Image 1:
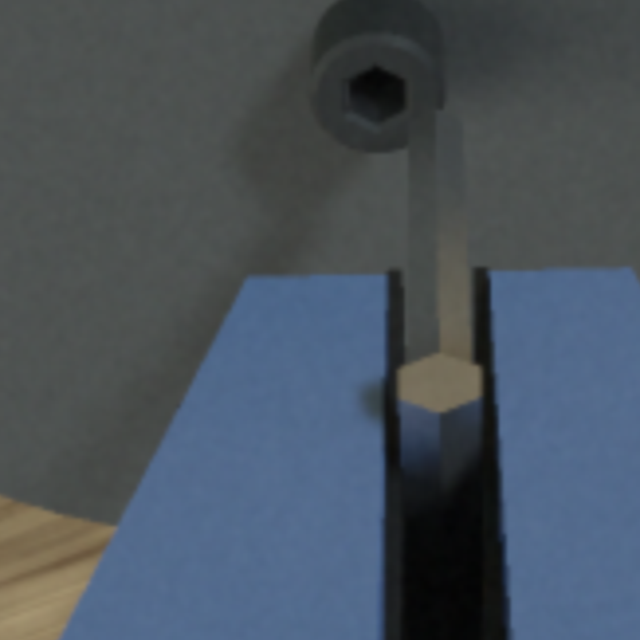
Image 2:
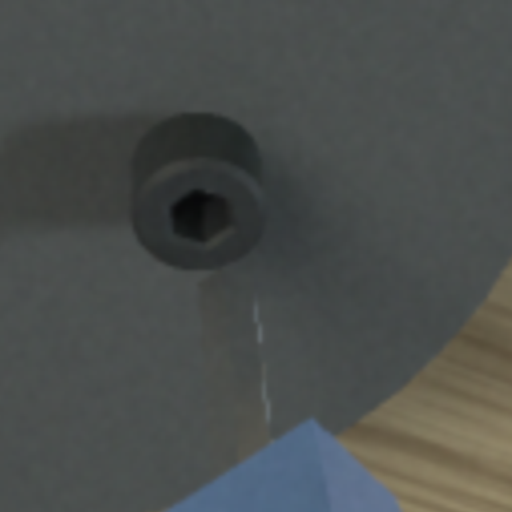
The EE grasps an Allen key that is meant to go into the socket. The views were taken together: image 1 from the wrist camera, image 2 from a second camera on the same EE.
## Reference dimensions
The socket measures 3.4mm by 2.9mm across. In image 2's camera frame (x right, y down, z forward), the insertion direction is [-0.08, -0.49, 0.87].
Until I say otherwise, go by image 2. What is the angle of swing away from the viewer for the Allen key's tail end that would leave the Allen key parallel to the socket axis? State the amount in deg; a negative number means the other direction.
0
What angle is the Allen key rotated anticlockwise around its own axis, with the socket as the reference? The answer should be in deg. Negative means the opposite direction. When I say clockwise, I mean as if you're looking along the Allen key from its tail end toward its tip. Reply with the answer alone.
0
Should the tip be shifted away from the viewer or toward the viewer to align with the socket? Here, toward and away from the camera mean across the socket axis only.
toward
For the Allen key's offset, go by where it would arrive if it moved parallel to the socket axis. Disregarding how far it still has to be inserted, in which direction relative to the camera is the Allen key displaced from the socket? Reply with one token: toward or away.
away
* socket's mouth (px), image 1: (376, 98)
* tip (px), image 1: (435, 133)
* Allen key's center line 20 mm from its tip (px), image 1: (440, 395)
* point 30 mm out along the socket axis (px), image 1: (367, 511)
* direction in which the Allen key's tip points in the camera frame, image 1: [0.03, -0.72, 0.69]
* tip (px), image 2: (227, 289)
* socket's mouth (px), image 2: (199, 219)
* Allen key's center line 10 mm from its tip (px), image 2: (238, 421)
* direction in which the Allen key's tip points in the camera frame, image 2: [-0.08, -0.49, 0.87]
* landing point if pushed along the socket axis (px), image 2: (225, 263)
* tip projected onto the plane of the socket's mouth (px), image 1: (435, 109)
